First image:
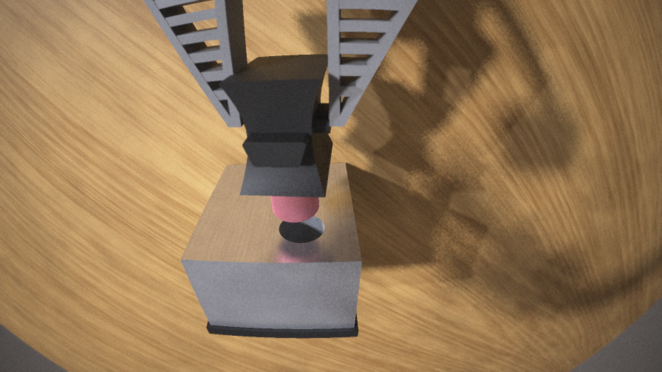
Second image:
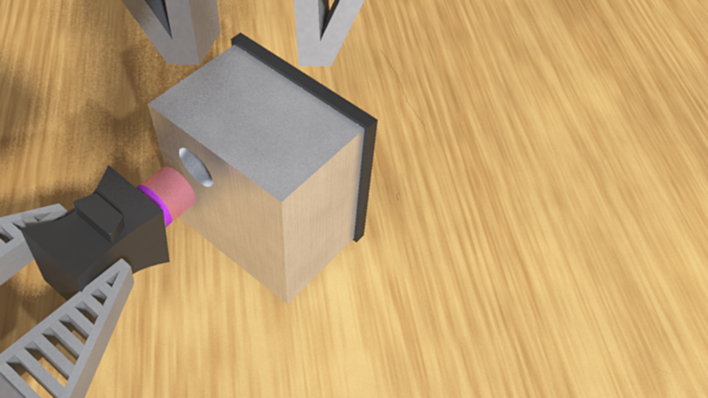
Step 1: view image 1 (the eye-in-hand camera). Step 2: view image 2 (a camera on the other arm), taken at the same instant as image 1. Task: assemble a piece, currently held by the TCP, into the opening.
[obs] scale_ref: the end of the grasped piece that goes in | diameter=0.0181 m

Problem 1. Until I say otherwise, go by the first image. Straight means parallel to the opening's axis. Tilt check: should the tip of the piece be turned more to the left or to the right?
left

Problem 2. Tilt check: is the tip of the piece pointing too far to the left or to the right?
right

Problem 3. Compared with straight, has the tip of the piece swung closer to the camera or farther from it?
farther

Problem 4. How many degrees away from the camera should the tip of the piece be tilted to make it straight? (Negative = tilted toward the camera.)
-2°
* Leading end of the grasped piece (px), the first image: (296,208)
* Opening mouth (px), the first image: (301,227)
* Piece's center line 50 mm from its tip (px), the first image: (283,79)
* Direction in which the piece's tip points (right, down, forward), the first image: [0.02, 0.83, 0.56]
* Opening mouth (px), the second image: (195,167)
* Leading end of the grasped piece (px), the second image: (179,185)
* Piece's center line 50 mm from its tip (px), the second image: (69,271)
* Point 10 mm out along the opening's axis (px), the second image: (176,183)
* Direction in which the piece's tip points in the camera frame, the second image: [0.61, -0.59, 0.52]
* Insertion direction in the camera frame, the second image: [0.63, -0.61, 0.48]
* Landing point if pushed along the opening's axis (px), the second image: (198,169)
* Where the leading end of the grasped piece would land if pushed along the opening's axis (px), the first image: (297,227)

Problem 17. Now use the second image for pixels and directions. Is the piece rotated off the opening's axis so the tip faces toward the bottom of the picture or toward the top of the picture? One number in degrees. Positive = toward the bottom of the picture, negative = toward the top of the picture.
0
